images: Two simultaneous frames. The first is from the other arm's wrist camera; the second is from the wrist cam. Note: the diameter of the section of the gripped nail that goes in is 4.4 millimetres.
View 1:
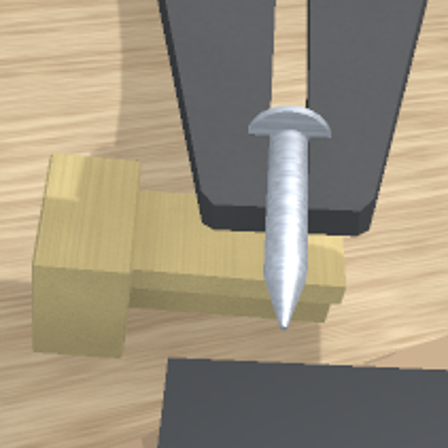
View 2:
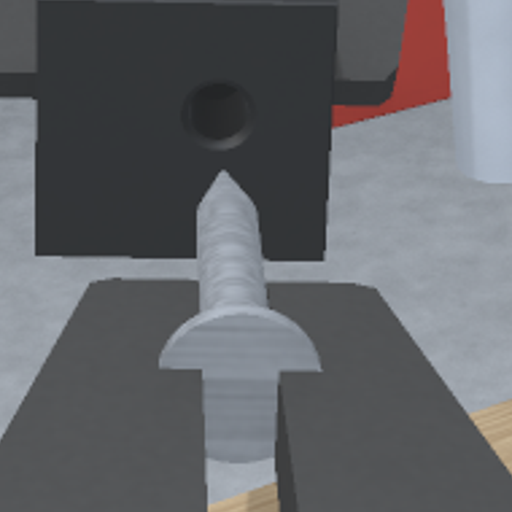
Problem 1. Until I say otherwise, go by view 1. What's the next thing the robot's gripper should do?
It's lined up and straight, so push it straight in.
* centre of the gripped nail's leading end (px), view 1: (283, 328)
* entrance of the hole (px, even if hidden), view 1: (281, 428)
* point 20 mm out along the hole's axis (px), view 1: (285, 256)
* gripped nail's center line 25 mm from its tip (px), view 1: (288, 148)
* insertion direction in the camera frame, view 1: [-0.03, 0.70, -0.72]
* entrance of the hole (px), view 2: (218, 114)
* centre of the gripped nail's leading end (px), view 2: (223, 175)
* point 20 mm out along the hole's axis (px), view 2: (227, 234)
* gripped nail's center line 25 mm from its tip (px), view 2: (238, 372)
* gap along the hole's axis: 11.0 mm
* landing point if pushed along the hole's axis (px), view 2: (218, 114)
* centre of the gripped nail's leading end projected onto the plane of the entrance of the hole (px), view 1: (281, 428)
